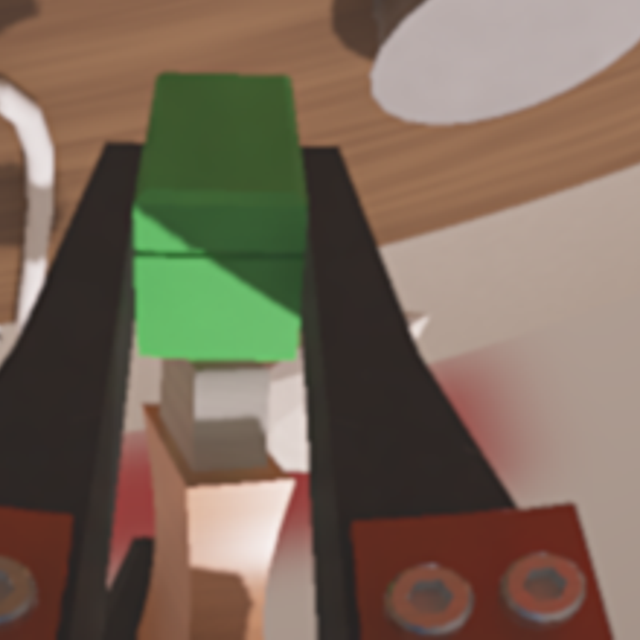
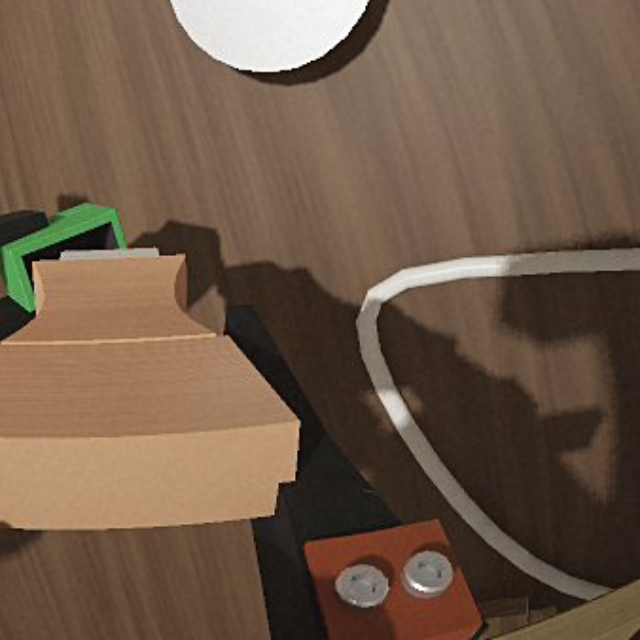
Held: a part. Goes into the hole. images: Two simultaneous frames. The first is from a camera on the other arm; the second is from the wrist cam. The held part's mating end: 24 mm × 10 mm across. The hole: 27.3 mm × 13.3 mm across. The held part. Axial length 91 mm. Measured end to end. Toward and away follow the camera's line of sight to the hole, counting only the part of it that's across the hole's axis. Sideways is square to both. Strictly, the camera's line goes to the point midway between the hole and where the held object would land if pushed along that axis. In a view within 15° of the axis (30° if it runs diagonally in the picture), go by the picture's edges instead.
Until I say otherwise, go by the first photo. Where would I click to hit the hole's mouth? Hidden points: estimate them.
(219, 281)
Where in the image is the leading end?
(212, 348)
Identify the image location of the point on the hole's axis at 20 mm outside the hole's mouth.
(216, 389)
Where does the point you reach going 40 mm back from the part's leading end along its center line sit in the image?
(205, 585)
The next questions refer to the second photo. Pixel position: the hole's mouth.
(74, 260)
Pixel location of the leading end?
(110, 267)
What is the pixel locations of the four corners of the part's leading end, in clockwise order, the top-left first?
(64, 251), (154, 247), (155, 282), (66, 286)
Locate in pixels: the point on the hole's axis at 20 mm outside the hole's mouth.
(103, 273)
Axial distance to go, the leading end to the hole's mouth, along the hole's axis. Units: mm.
15 mm
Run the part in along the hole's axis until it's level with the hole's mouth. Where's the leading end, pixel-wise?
(87, 258)
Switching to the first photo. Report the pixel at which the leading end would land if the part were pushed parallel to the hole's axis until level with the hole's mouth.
(214, 265)
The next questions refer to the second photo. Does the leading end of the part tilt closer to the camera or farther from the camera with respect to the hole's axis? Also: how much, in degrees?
farther, 19 degrees
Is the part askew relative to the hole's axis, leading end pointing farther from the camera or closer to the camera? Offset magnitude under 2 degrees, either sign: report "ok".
farther
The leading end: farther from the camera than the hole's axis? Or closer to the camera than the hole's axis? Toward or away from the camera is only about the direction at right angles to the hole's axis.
farther
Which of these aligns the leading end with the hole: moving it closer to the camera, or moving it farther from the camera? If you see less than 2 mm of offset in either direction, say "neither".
closer
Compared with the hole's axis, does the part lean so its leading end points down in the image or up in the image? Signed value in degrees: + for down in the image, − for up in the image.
-17
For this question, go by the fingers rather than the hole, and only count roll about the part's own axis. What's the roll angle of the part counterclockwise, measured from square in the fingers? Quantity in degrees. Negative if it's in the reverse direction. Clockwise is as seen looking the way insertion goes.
3
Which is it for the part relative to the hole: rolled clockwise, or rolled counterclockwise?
clockwise
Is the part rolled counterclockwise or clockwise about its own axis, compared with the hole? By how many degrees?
clockwise, 14 degrees
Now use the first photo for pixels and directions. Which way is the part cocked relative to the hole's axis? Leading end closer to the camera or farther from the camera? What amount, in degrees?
farther, 25 degrees
